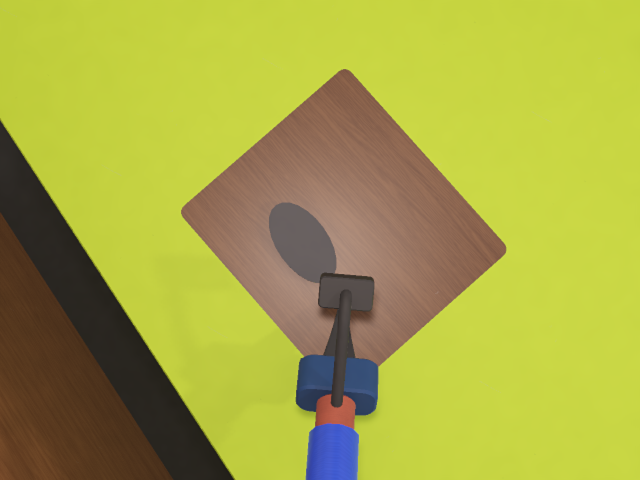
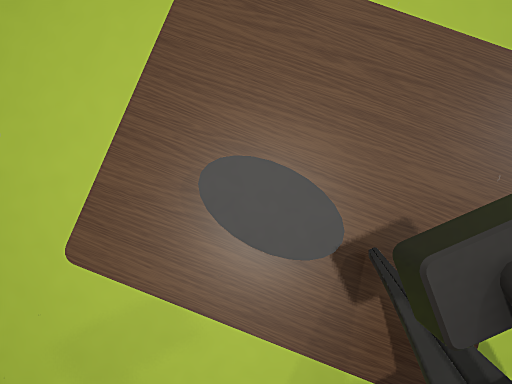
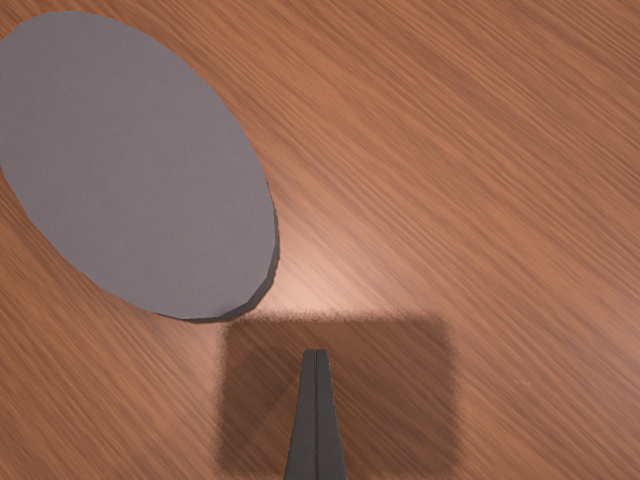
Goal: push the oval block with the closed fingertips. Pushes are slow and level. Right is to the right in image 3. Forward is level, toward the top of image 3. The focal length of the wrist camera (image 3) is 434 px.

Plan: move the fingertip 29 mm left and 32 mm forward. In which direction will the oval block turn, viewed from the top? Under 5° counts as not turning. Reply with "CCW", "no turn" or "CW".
no turn

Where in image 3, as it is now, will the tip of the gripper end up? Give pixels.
(219, 247)
